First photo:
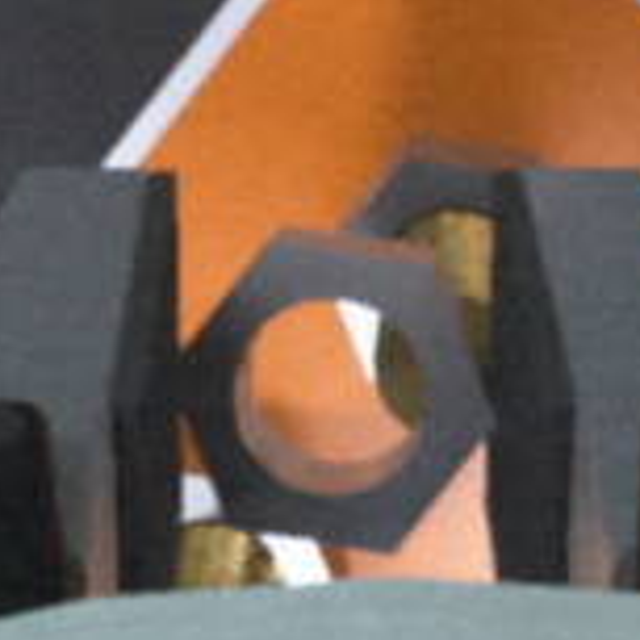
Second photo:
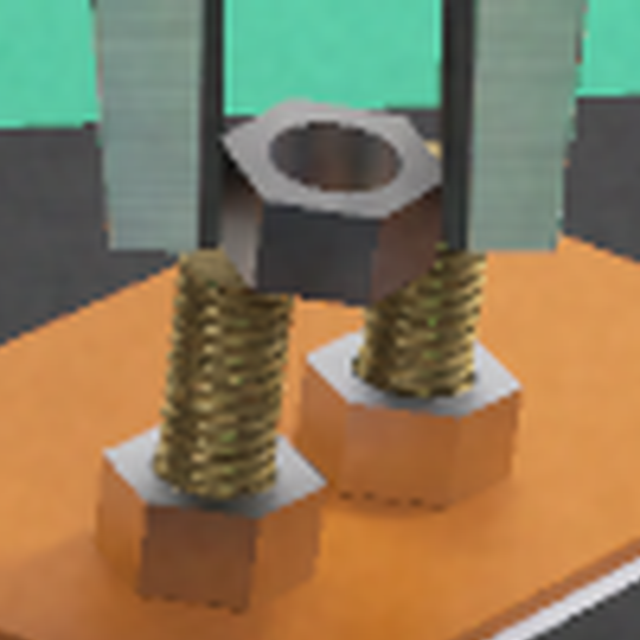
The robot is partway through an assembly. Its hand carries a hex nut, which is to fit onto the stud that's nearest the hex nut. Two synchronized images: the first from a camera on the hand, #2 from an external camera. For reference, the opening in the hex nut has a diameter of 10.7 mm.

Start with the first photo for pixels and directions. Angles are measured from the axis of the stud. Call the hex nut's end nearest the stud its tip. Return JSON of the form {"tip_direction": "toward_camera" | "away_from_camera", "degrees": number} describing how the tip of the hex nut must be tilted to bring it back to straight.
{"tip_direction": "toward_camera", "degrees": 8}
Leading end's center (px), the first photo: [342, 370]
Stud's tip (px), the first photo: [452, 367]
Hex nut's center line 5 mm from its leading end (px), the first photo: [335, 386]
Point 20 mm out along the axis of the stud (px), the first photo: [446, 490]
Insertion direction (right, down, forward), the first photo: [0.08, -0.11, 0.99]
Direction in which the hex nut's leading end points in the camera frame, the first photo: [0.10, 0.03, 0.99]
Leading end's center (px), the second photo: [321, 250]
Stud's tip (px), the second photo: [238, 258]
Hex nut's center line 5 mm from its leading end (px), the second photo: [329, 195]
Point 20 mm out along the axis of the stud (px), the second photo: [265, 21]
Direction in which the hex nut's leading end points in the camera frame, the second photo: [-0.08, 0.74, 0.67]
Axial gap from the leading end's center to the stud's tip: 1.3 mm
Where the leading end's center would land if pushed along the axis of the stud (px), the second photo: [319, 265]
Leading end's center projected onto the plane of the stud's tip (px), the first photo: [343, 363]
